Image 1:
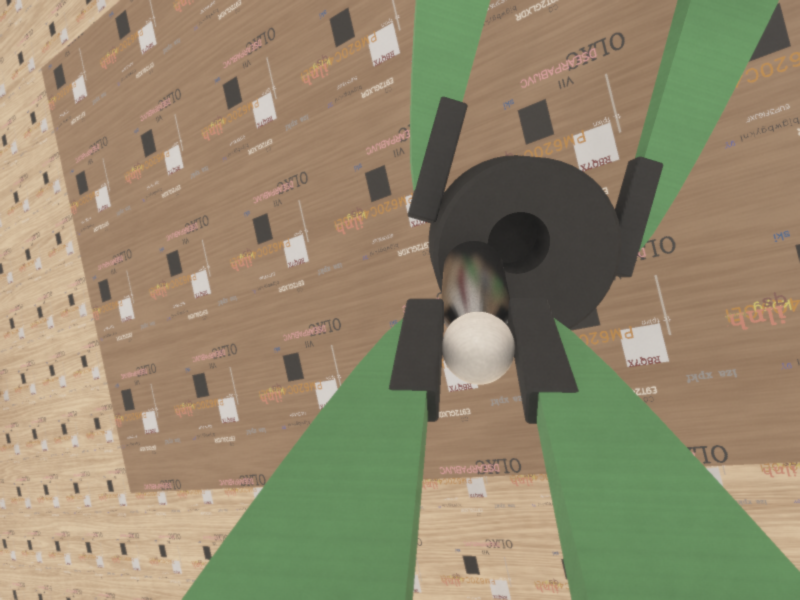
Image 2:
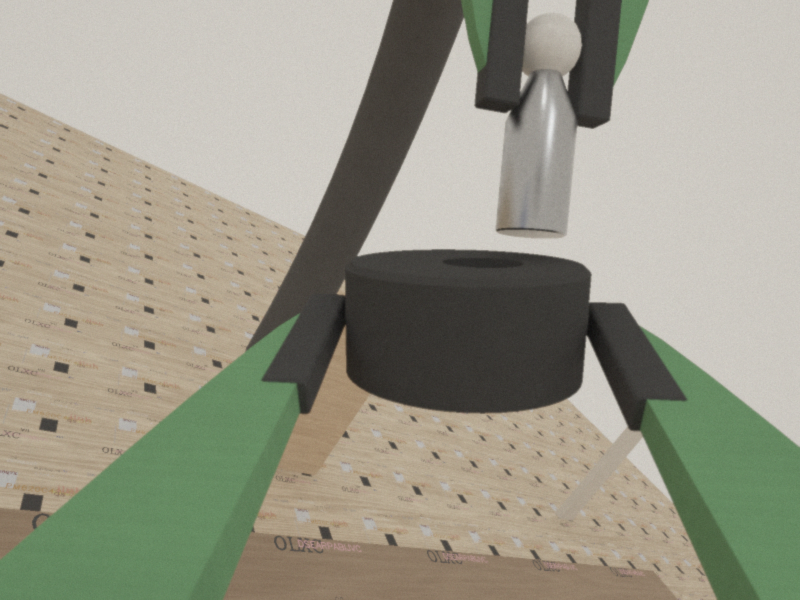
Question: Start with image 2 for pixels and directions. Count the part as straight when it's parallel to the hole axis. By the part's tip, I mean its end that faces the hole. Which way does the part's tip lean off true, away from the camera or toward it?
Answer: Toward

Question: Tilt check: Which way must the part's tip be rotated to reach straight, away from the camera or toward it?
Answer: The tip must be rotated 11° away from the camera.

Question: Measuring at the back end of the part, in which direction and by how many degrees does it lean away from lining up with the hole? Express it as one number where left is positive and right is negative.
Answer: -2°

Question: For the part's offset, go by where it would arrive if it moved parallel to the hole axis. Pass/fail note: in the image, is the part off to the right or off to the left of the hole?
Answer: Off to the right

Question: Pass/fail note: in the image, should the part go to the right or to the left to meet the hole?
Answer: To the left

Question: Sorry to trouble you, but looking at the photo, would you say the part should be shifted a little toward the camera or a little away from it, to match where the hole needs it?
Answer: toward
